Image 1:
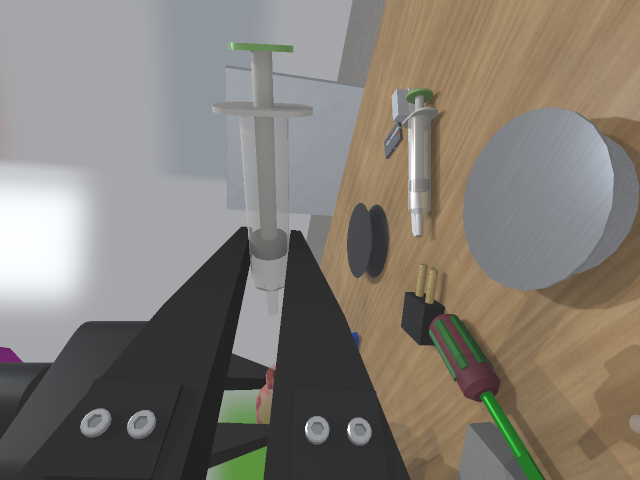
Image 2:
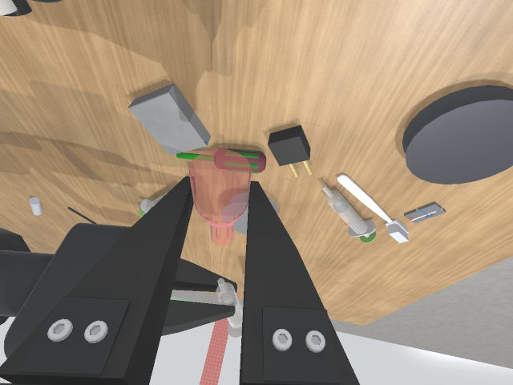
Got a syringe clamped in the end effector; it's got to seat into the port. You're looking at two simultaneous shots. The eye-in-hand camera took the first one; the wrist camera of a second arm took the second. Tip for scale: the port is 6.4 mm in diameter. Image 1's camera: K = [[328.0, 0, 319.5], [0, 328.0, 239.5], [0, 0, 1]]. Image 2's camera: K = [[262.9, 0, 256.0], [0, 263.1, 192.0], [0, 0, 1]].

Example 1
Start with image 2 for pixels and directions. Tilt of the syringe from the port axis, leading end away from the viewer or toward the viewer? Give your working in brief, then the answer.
Leading end at (220, 281)
50 mm back along its center line: (232, 309)
If it were straight, that would be at (221, 305)
The difference has a component of 5.1 px toward the viewer
At about 1.25 px/mm, that's 5.1 / 1.25 = 4.1 mm
Its rear end leans asin(4.1 / 50) = 5° that way, so its leading end points away from the viewer
So: away
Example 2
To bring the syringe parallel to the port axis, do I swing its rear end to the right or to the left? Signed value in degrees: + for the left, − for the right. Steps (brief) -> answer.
Leading end at (220, 281)
50 mm back along its center line: (232, 309)
If it were straight, that would be at (221, 305)
The difference has a component of 10.4 px to the right
At about 1.22 px/mm, that's 10.4 / 1.22 = 8.5 mm
Its rear end leans asin(8.5 / 50) = 10° that way, so its leading end points to the left
So: 10
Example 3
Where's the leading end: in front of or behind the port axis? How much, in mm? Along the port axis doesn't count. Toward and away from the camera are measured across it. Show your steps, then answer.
Image 2: leading end at (220, 281), port at (222, 236)
Image 1: leading end at (272, 312), port at (278, 374)
Let g be the gap along the axis, d the offset away from image 2's camera, and s the offset to the right in image 2
s ≈ -2.1 mm
In image 2 it looks 30.3 mm out along the axis: 0.53 g - 0.85 d - 0.01 s = 30.3
In image 1 it looks -3.2 mm across the axis (right is positive): 0.97 d + 0.23 s = -3.2
Solving: g = 52.6 mm, d = -2.8 mm
So: in front, 2.8 mm
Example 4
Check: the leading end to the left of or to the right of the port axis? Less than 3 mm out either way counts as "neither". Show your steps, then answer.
Leading end at (220, 281), port at (222, 236)
Gap along the axis ≈ 52.9 mm
Pushed straight in, it lands at (218, 241)
Its miss has a component of 3.9 px to the left
Scale that way ≈ 1.85 px/mm
Offset = 3.9 / 1.85 = 2.1 mm
So: neither
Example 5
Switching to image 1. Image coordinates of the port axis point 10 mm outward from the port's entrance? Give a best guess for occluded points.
(278, 364)
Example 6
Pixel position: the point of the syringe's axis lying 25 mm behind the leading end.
(270, 259)
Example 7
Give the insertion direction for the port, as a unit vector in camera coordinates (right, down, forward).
[-0.09, 0.76, 0.64]
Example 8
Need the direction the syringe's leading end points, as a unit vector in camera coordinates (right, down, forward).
[-0.04, 0.87, 0.50]
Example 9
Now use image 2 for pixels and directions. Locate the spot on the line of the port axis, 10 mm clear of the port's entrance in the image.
(222, 245)
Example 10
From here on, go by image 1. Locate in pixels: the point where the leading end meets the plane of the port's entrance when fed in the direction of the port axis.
(272, 377)
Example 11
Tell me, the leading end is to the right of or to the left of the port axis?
left
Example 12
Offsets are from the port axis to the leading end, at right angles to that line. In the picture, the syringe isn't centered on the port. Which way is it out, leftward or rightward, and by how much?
Leftward, 3.2 mm
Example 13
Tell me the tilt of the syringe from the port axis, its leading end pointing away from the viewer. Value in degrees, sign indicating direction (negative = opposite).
-11
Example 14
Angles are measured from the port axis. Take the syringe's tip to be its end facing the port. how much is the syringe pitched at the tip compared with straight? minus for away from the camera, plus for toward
+11°
